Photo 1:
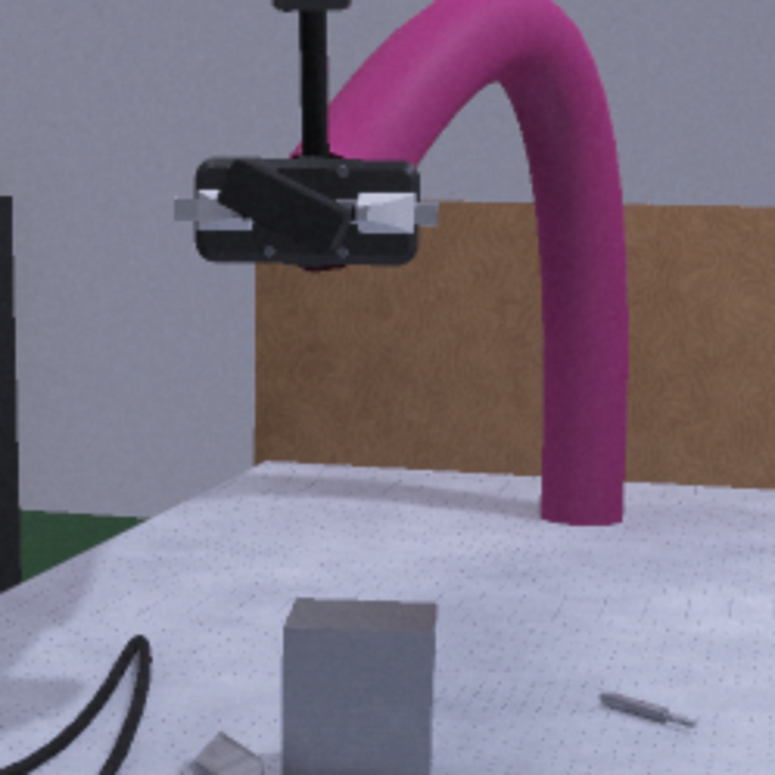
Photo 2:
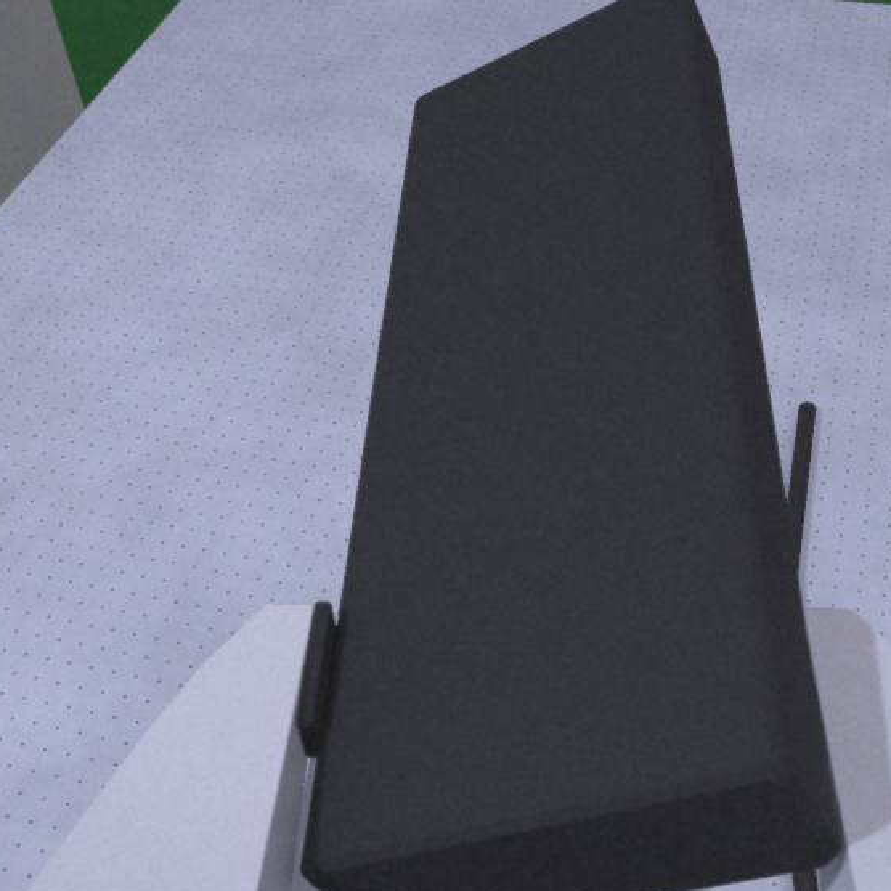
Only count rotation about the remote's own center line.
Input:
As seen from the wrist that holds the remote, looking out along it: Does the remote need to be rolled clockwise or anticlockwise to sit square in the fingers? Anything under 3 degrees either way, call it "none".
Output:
Clockwise
